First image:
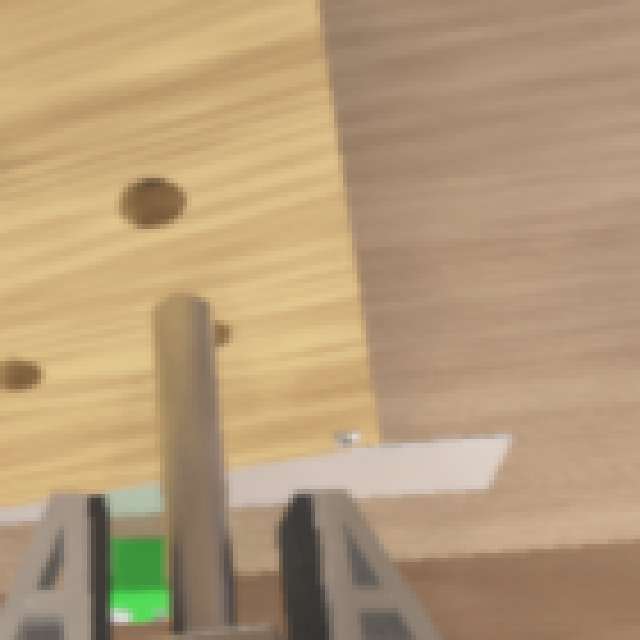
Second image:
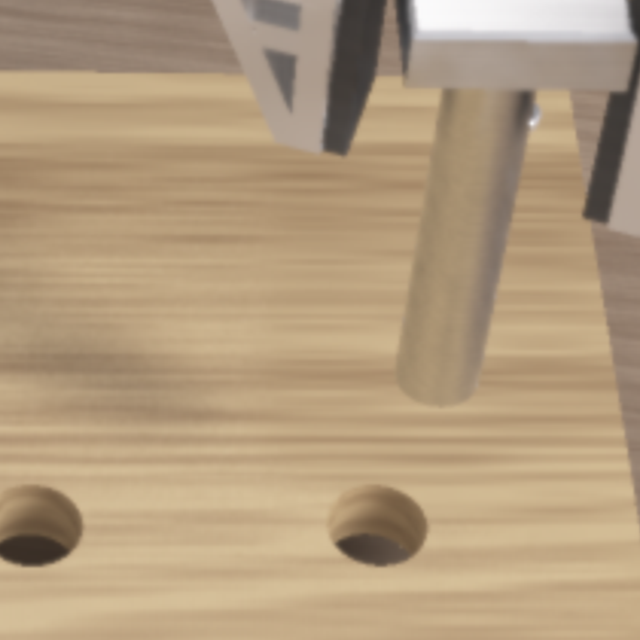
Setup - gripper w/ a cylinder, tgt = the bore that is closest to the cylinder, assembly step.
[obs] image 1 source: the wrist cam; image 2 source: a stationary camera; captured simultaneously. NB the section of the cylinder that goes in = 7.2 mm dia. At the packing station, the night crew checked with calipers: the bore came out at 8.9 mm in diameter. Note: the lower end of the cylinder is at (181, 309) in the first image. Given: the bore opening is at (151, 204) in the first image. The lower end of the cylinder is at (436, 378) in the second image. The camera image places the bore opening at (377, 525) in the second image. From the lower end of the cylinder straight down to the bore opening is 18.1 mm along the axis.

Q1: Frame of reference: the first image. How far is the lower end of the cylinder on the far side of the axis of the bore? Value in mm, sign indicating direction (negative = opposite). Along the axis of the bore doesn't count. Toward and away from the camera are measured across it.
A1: -2.3
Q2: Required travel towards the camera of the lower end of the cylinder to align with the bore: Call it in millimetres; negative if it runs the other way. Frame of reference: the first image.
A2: -2.3
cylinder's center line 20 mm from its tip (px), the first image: (192, 459)
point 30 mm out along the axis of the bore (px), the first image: (163, 409)
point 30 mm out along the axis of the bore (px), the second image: (415, 301)
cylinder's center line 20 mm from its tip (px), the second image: (465, 219)
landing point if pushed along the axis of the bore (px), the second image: (412, 509)
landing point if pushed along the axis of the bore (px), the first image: (173, 188)
